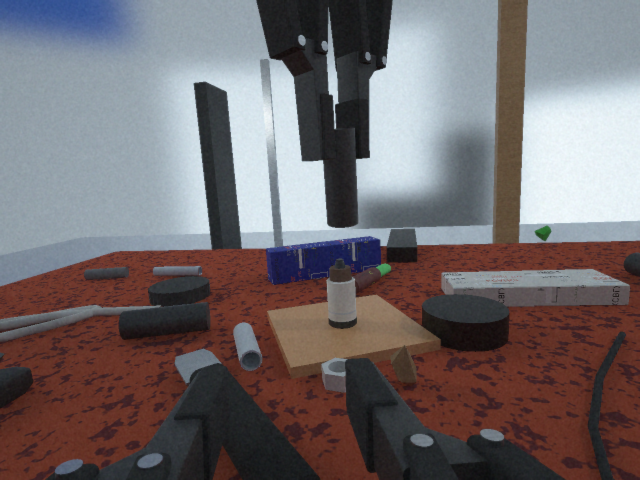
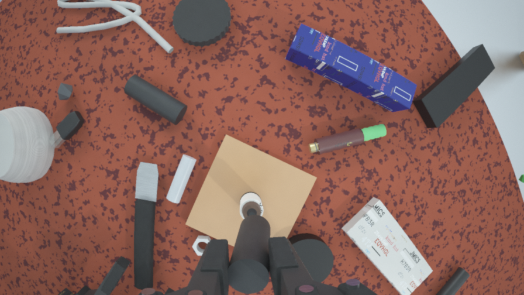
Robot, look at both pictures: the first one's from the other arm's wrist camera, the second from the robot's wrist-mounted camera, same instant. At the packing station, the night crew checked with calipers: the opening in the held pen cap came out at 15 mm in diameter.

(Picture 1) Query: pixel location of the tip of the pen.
[339, 259]

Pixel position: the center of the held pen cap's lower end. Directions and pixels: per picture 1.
[342, 223]

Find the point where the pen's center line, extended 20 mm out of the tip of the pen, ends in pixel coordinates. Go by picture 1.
[338, 227]

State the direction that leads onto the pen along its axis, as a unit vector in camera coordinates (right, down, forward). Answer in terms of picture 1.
[0.06, 0.98, 0.18]

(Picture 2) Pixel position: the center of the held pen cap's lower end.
[255, 228]

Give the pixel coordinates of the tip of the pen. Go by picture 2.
[252, 214]

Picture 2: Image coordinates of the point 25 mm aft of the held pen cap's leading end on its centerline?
[252, 246]

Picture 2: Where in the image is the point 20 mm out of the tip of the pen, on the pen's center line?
[252, 223]

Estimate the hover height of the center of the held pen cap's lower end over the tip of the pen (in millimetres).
22.4 mm

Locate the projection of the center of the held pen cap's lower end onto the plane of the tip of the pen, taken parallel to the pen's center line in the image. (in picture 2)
[253, 218]

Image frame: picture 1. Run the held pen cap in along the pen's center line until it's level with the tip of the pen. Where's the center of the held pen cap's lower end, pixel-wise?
[344, 259]

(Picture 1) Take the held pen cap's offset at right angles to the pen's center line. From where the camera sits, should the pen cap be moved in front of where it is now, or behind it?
behind

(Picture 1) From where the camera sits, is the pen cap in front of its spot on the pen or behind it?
in front

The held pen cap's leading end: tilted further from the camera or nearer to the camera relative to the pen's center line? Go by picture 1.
Further
